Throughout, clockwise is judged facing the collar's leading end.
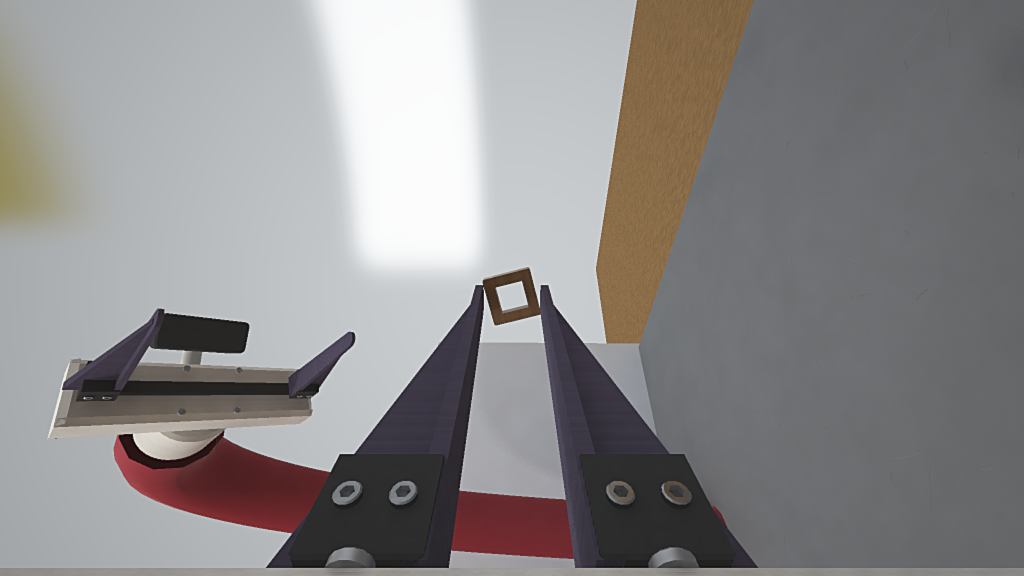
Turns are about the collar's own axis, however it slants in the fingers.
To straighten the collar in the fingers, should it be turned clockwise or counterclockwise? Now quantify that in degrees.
Counterclockwise, 15°
